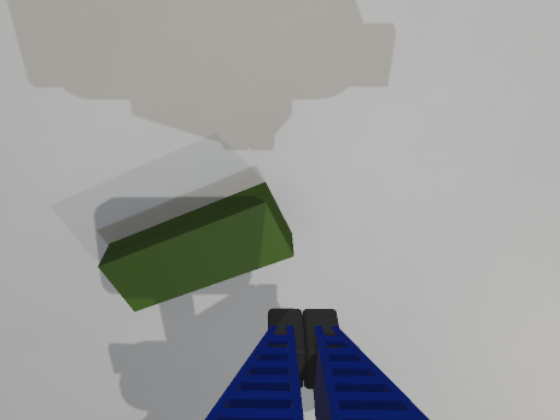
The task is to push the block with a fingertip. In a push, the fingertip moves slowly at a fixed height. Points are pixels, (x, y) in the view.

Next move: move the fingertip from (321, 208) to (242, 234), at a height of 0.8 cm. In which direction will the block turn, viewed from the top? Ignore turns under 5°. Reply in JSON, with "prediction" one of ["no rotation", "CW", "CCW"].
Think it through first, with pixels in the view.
In the view, it goes mostly left.
The center of mass is at (197, 249).
The push's line passes through the center of mass.
Pushing left, through the center of mass, slides it with almost no turn.
Answer: {"prediction": "no rotation"}
